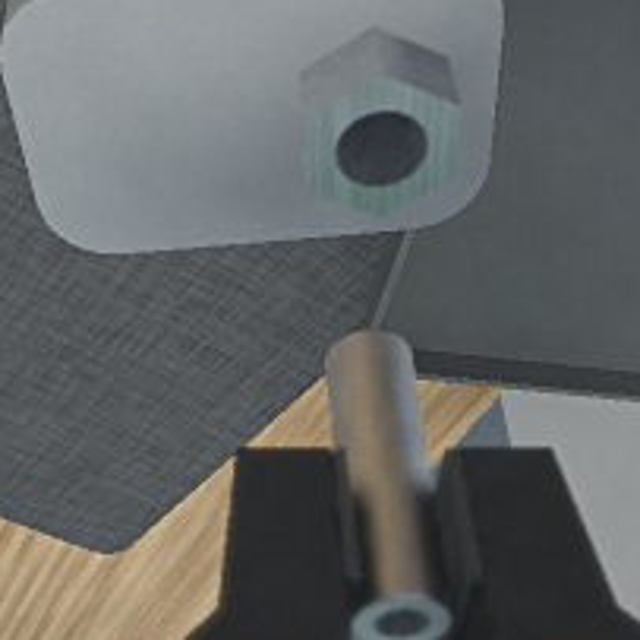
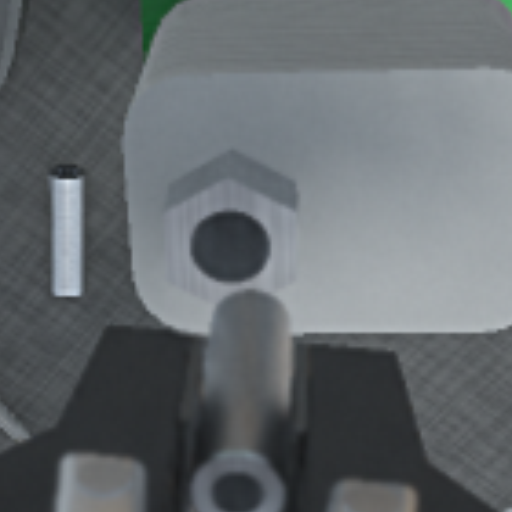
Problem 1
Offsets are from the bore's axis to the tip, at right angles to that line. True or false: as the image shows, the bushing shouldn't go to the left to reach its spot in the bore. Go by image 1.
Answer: True

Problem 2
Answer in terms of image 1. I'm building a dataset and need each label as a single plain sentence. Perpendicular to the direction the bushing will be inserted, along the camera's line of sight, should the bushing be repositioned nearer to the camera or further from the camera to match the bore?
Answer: It should be repositioned nearer to the camera.

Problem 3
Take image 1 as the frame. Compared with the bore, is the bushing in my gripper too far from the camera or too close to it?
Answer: It's too far from the camera.
